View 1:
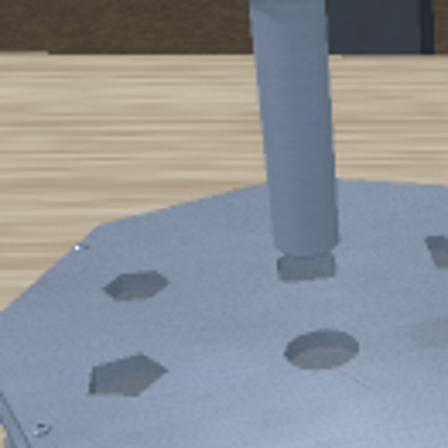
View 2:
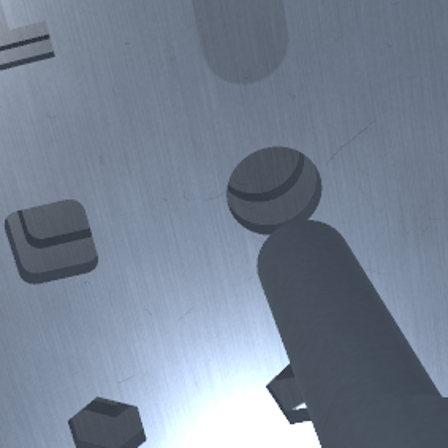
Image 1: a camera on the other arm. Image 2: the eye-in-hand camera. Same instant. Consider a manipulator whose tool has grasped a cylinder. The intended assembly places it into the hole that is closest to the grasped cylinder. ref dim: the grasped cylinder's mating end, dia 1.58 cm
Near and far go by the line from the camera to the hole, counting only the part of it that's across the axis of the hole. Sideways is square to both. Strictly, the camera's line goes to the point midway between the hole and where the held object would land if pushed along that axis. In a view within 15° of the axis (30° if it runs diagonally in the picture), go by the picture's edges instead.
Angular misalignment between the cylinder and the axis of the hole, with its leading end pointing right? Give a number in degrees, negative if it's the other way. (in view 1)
-1
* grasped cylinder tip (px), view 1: (307,244)
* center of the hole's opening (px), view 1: (322,349)
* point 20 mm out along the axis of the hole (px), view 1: (315,282)
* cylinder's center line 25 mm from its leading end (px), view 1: (299,148)
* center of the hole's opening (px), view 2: (274,191)
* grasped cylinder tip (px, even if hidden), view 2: (302,260)
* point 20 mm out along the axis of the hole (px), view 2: (291,231)
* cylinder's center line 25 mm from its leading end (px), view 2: (335,328)
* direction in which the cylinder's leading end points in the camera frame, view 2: [0.01, -0.39, 0.92]
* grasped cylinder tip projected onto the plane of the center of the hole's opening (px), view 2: (273,196)
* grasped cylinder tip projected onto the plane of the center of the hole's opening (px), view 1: (318,349)
